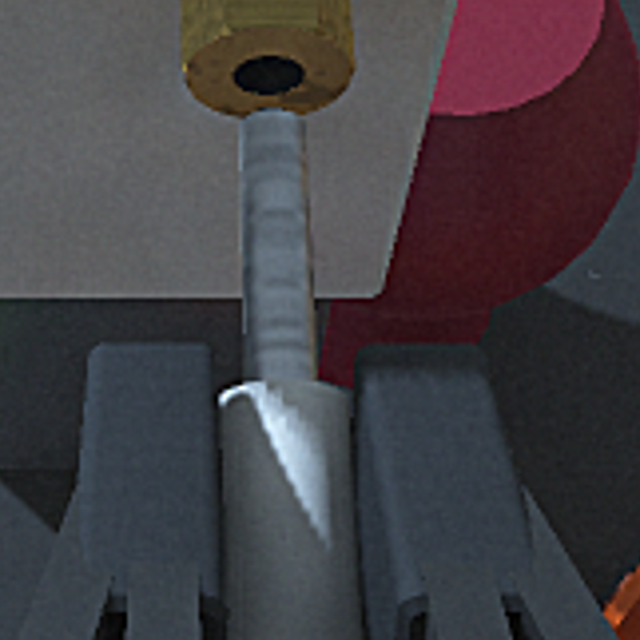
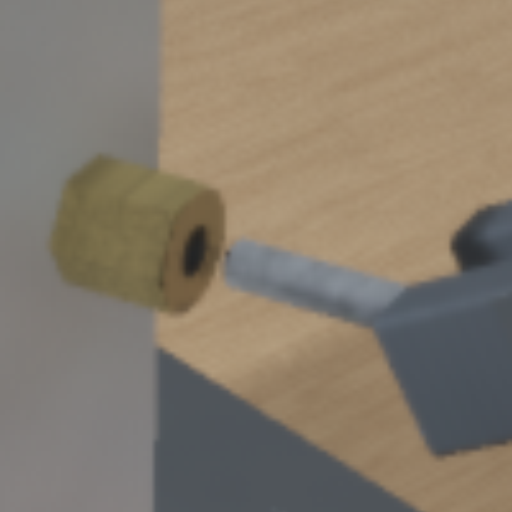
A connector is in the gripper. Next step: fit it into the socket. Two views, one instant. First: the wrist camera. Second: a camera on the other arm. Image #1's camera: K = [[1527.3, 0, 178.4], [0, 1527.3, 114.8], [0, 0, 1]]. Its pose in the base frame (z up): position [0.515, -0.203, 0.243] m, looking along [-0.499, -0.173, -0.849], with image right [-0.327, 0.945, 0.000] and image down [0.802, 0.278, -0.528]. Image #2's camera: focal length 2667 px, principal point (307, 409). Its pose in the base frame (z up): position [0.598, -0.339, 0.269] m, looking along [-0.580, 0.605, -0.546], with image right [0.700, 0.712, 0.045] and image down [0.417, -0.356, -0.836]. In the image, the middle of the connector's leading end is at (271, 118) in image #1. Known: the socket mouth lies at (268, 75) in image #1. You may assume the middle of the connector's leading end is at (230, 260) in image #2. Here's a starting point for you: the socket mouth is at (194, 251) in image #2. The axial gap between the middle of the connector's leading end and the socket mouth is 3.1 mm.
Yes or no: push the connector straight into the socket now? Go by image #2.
Yes. It's lined up and straight, so push it straight in.
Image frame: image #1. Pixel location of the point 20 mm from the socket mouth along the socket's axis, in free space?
(280, 384)
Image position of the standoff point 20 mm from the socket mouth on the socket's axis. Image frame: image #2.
(427, 319)
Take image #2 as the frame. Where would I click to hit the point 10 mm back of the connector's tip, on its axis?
(345, 294)
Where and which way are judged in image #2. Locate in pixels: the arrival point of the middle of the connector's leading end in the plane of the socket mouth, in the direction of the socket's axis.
(195, 250)
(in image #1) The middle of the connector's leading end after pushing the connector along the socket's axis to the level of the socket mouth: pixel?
(270, 75)
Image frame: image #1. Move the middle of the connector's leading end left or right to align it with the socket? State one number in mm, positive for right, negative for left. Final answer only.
0
